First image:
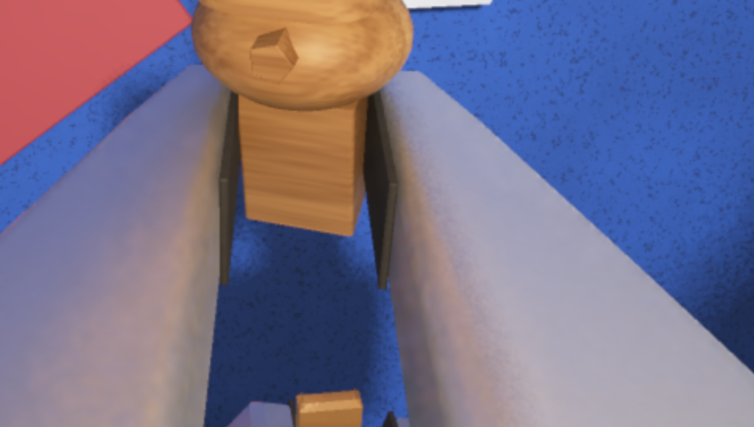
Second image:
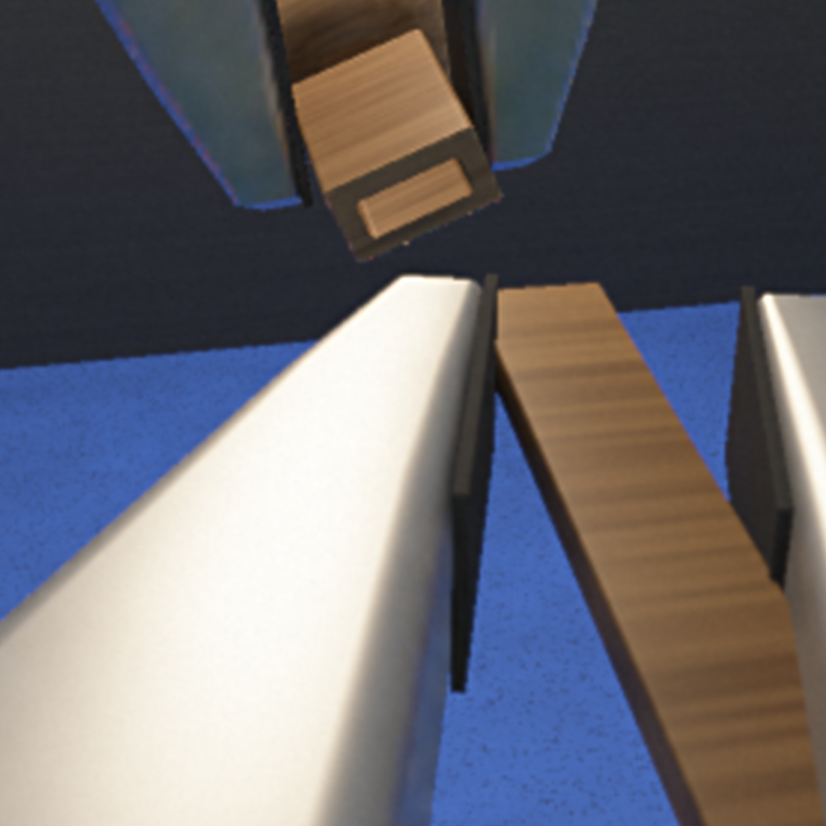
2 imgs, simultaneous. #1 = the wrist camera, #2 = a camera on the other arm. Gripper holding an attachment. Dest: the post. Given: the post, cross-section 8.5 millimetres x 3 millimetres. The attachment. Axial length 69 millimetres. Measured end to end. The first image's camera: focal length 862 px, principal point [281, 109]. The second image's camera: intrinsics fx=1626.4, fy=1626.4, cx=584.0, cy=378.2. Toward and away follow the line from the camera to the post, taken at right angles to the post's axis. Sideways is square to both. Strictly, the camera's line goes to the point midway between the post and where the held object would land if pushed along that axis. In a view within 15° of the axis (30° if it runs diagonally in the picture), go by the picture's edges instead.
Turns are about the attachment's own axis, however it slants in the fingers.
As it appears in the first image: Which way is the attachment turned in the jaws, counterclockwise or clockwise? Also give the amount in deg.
clockwise, 15 degrees
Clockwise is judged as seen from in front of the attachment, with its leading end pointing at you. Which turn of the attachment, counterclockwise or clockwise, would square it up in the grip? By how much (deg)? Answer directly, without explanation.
clockwise, 15 degrees
